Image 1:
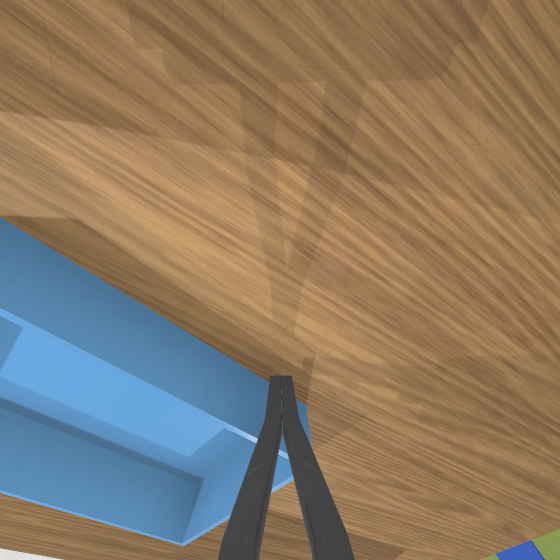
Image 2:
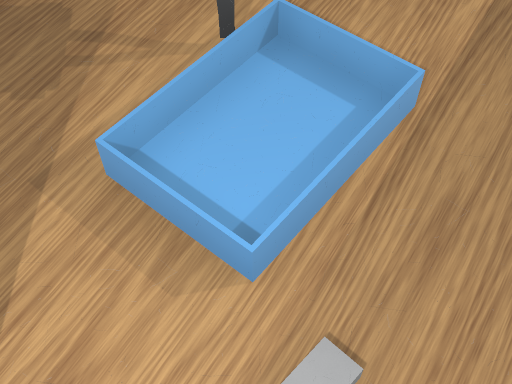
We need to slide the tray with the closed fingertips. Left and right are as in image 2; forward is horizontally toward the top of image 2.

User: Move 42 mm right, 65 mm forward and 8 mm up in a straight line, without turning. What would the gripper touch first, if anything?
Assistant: Nothing
